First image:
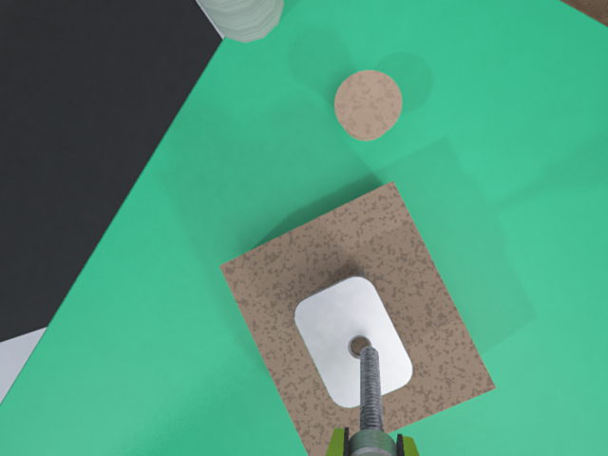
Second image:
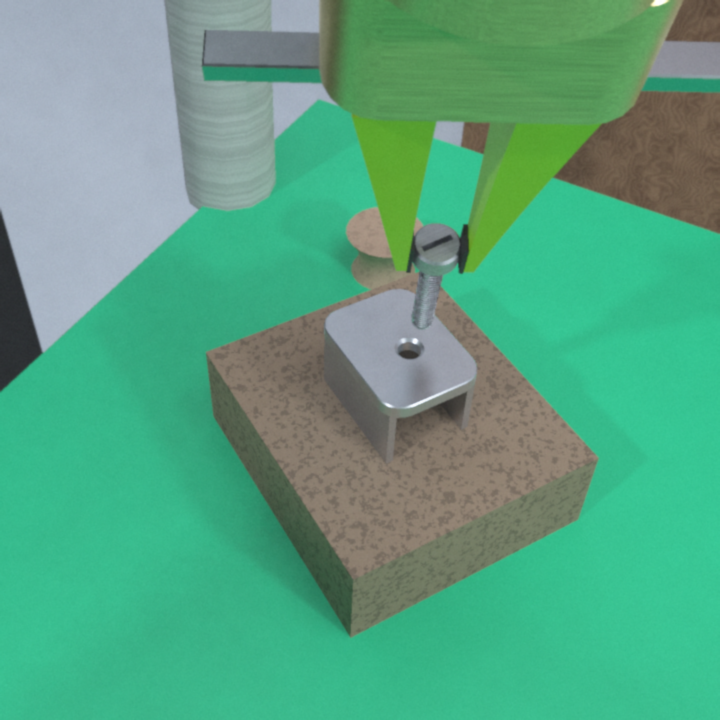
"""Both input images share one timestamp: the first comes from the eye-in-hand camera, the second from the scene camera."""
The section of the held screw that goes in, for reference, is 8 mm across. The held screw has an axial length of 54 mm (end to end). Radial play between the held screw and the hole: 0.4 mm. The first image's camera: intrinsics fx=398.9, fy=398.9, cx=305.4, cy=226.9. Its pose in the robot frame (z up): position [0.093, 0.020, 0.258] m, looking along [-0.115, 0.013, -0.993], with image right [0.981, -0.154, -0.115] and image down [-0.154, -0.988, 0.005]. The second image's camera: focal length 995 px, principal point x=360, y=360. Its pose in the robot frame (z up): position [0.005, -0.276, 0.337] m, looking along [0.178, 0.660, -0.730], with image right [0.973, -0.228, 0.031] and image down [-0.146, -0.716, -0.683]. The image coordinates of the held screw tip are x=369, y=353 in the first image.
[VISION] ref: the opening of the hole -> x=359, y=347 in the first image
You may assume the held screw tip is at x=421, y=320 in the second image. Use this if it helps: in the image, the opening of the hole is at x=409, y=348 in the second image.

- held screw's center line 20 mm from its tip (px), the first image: x=370, y=387
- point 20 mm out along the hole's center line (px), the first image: x=360, y=362
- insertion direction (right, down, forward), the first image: [0.12, 0.00, 0.99]
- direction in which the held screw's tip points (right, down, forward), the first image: [0.13, -0.33, 0.93]
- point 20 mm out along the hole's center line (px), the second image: x=413, y=309
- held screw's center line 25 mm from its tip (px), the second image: x=428, y=287
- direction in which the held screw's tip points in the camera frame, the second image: [-0.03, 0.40, 0.91]
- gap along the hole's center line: 13.1 mm
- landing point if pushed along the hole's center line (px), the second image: x=419, y=345
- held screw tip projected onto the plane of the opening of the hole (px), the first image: x=368, y=344
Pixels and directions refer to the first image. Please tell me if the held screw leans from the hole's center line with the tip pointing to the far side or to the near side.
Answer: near side
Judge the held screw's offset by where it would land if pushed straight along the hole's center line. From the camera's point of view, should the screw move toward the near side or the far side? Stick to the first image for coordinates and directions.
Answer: Toward the far side.
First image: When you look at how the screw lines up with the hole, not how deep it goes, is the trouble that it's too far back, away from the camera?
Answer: No
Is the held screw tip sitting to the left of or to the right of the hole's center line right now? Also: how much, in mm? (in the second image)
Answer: 3.4 mm right
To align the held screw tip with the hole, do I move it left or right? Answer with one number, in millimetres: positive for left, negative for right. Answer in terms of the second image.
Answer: 3.4
